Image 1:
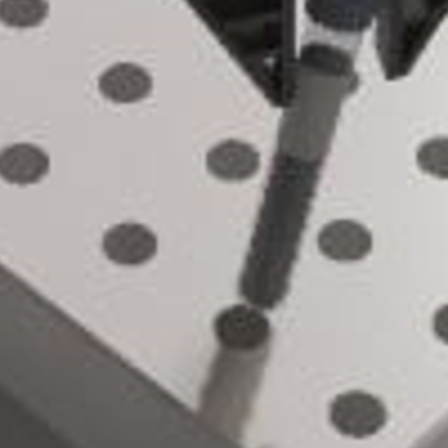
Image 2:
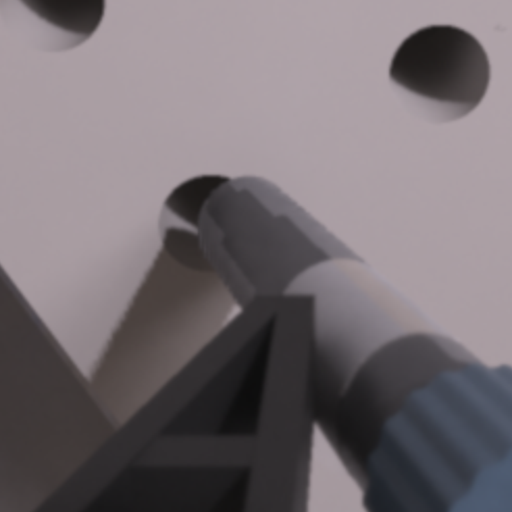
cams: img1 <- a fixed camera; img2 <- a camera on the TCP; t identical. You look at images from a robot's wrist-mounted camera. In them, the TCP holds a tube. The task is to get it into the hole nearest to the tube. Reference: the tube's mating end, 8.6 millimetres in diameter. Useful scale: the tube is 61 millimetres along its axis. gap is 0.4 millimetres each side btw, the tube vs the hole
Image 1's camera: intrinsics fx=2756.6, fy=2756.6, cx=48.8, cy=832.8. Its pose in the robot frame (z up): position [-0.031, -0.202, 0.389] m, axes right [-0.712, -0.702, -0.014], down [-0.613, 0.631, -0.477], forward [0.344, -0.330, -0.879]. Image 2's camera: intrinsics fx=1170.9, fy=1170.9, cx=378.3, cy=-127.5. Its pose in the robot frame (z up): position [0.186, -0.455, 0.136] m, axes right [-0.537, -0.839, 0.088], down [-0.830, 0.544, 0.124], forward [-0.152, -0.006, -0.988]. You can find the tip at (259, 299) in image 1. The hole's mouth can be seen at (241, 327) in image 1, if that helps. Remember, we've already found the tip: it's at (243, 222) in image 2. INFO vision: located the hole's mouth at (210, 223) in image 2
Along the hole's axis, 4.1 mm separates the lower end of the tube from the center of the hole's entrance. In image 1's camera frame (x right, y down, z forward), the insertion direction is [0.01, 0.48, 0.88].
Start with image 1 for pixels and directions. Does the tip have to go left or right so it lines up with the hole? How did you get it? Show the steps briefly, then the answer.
Tip at (259, 299), hole at (241, 327)
Gap along the axis ≈ 4.1 mm
Pushed straight in, it lands at (257, 315)
Its miss has a component of 15.3 px right
Scale that way ≈ 6.13 px/mm
Offset = 15.3 / 6.13 = 2.5 mm
=> Left

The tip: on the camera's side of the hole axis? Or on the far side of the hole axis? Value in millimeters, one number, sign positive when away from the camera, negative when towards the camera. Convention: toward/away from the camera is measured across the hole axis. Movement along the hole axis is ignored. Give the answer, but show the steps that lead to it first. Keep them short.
Image 1: tip at (259, 299), hole at (241, 327)
Image 2: tip at (243, 222), hole at (210, 223)
Let g be the gap along the axis, d the offset away from image 1's camera, and s the offset to the right in image 1
s ≈ 2.5 mm
In image 1 it looks 4.6 mm out along the axis: 0.63 g + 0.78 d = 4.6
In image 2 it looks -0.3 mm out along the axis: 0.4 g - 0.9 d + 0.16 s = -0.3
Solving: g = 4.1 mm, d = 2.6 mm
=> +2.6

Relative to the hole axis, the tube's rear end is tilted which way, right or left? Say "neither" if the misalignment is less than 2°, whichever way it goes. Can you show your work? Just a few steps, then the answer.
Tip at (259, 299)
50 mm back along its center line: (333, 32)
If it were straight, that would be at (277, 78)
The difference has a component of 53.5 px right
At about 6.78 px/mm, that's 53.5 / 6.78 = 7.9 mm
Its rear end leans asin(7.9 / 50) = 9° that way, so its tip points left
=> Right

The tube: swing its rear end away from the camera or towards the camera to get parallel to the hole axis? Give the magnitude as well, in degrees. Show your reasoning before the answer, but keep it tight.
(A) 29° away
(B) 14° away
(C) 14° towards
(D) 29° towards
If it were straight, the tube would be seen about 40° from end-on
It's seen about 54° from end-on
Its rear end leans 54 - 40 = 14° away from the camera, so its tip points towards the camera
=> C
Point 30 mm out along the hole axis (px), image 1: (250, 203)
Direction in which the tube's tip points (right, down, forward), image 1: [-0.17, 0.65, 0.74]
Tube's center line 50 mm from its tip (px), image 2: (449, 454)
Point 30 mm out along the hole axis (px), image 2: (185, 411)
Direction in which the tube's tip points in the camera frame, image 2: [-0.31, 0.06, 0.95]
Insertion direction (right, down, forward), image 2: [-0.09, -0.12, 0.99]
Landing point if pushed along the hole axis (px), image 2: (244, 204)
